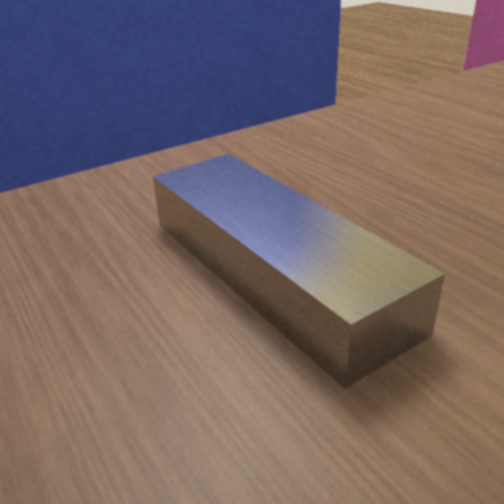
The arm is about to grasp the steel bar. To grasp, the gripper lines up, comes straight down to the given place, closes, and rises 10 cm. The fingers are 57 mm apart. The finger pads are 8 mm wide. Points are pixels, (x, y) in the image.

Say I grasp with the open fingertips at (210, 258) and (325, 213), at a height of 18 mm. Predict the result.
It's held firmly, and lifts cleanly.
